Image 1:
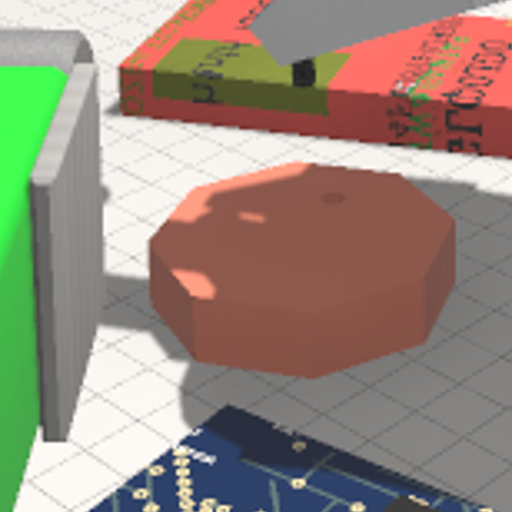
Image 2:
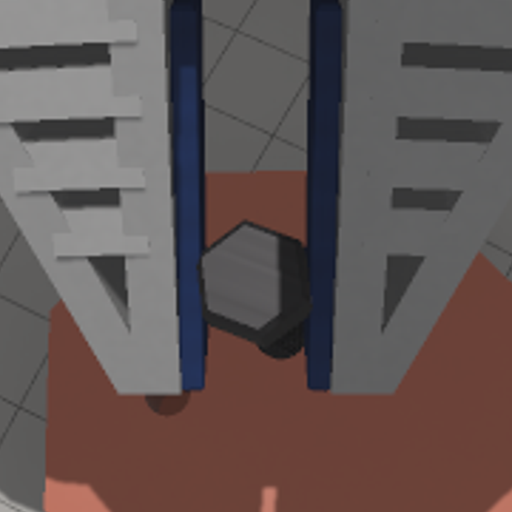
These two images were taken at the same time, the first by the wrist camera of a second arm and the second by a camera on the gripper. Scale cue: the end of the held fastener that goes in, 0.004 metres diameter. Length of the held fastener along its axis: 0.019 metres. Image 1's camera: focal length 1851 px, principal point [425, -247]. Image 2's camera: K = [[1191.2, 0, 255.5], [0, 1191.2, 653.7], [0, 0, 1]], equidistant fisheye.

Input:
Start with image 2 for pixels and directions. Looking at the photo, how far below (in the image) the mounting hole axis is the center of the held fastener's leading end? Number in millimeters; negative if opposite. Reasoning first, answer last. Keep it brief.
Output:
Bottom at [281, 333], mounting hole at [167, 393]
Gap along the axis ≈ 26.4 mm
Pushed straight in, it lands at [290, 395]
Its miss has a component of 2.9 px toward the bottom of the picture
Scale that way ≈ 10.34 px/mm
Offset = 2.9 / 10.34 = 0.3 mm
So: 0.3
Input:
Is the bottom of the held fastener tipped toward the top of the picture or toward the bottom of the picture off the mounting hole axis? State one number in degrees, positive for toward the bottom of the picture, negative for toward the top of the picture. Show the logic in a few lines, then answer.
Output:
Bottom at [281, 333]
10 mm back along its center line: [267, 306]
If it were straight, that would be at [276, 300]
The difference has a component of 6.5 px toward the bottom of the picture
At about 14.88 px/mm, that's 6.5 / 14.88 = 0.4 mm
Its top leans asin(0.4 / 10) = 2° that way, so its bottom points toward the top of the picture
So: -2
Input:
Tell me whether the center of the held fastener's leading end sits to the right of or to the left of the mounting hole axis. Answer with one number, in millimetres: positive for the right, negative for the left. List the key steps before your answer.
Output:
Bottom at [281, 333], mounting hole at [167, 393]
Gap along the axis ≈ 26.4 mm
Pushed straight in, it lands at [290, 395]
Its miss has a component of 123.0 px to the right
Scale that way ≈ 10.55 px/mm
Offset = 123.0 / 10.55 = 11.7 mm
So: 11.7
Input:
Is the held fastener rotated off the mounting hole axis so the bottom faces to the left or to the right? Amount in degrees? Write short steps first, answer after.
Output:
Bottom at [281, 333]
10 mm back along its center line: [267, 306]
If it were straight, that would be at [276, 300]
The difference has a component of 9.1 px to the left
At about 15.56 px/mm, that's 9.1 / 15.56 = 0.6 mm
Its top leans asin(0.6 / 10) = 3° that way, so its bottom points to the right
So: Right, 3°
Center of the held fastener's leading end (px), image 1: [304, 83]
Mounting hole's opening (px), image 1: [332, 198]
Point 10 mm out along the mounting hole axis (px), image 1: [331, 145]
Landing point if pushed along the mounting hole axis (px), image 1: [309, 230]
